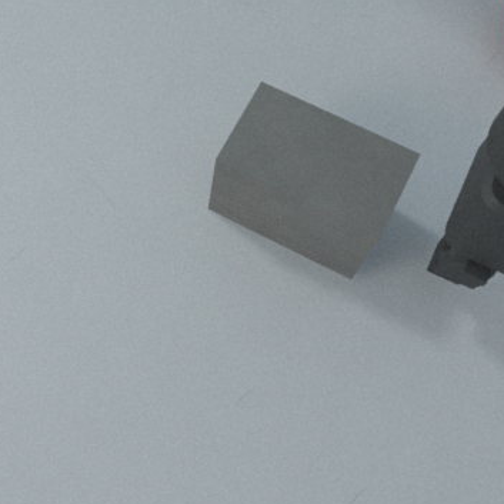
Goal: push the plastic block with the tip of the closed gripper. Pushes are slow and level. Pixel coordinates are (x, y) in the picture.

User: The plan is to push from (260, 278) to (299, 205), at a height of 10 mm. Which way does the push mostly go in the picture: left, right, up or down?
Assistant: up

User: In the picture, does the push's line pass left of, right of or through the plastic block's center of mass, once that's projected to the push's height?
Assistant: Through it

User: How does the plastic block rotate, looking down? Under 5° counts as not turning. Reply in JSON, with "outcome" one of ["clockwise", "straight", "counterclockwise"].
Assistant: {"outcome": "straight"}
